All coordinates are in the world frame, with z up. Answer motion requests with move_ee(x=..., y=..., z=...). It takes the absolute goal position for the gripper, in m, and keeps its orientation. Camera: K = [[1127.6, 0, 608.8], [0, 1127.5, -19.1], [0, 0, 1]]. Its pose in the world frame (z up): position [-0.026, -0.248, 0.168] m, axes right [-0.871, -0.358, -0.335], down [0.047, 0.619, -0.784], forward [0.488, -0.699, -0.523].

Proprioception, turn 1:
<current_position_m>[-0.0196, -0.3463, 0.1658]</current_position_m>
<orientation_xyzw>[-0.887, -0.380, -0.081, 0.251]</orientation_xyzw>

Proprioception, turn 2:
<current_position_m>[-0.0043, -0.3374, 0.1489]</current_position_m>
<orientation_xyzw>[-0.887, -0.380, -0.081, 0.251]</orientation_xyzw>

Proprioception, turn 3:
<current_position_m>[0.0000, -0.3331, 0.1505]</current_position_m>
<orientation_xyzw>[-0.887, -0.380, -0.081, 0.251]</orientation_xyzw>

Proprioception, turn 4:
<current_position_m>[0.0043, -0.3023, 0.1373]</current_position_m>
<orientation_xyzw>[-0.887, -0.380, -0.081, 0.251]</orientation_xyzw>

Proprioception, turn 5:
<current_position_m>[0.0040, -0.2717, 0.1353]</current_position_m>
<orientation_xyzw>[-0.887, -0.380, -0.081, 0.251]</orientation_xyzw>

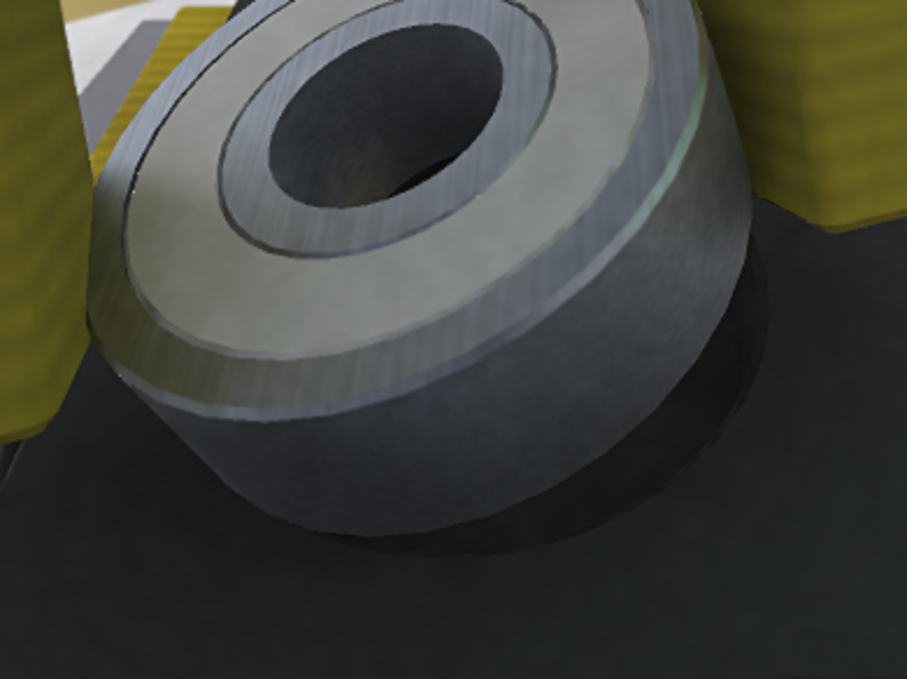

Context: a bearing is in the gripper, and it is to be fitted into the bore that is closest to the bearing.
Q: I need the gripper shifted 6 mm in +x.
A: move_ee(x=0.0100, y=-0.2717, z=0.1353)

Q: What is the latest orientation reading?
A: [-0.887, -0.380, -0.081, 0.251]

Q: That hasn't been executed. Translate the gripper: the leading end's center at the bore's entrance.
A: move_ee(x=0.0061, y=-0.2731, z=0.1299)
